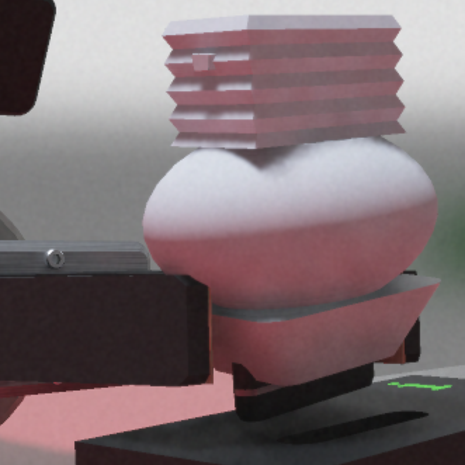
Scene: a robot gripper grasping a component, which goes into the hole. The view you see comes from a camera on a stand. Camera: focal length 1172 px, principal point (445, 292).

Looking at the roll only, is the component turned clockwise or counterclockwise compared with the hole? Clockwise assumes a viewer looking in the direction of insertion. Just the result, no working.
Clockwise

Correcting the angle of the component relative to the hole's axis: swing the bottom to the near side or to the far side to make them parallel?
Near side

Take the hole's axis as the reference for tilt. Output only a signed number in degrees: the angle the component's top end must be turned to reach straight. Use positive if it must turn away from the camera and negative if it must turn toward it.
7.4

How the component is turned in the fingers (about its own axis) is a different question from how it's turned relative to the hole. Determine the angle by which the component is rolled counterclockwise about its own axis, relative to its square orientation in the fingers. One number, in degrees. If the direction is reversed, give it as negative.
0.5

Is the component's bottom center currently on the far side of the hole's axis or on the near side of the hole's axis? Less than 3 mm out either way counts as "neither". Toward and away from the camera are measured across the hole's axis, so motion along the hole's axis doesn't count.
Far side

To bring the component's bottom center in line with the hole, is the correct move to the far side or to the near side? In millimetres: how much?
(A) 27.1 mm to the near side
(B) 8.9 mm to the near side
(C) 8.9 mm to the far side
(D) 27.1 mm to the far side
B

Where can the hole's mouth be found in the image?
(357, 426)

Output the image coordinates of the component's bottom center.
(308, 400)

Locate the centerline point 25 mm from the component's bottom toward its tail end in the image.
(299, 261)

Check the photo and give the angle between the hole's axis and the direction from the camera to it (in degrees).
79.9

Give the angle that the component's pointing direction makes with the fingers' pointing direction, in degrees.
96.4

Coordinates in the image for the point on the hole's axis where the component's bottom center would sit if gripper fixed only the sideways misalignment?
(356, 406)

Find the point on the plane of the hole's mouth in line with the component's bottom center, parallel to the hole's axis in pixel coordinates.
(309, 419)
